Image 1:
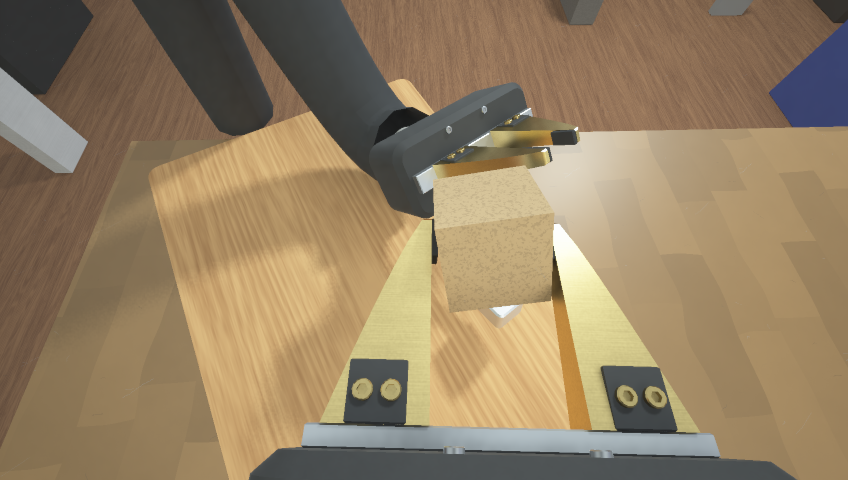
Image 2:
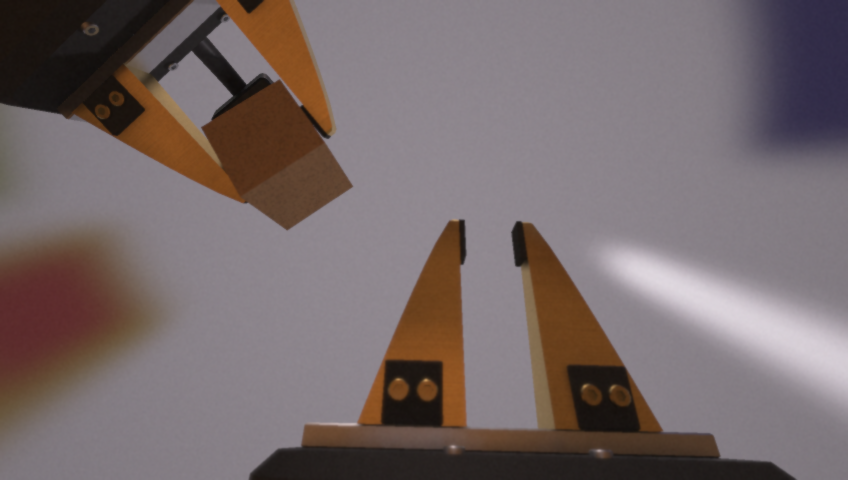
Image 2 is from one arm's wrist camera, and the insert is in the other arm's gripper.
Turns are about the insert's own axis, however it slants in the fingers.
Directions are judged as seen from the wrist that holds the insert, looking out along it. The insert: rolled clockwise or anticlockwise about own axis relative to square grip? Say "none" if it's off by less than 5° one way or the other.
anticlockwise
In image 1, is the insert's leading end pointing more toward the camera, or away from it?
away
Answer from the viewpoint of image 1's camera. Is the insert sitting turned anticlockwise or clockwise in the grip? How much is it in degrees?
anticlockwise, 12°
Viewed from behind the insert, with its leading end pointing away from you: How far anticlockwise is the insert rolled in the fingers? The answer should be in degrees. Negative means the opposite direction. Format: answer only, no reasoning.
12
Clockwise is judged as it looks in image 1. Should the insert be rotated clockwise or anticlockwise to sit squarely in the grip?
clockwise
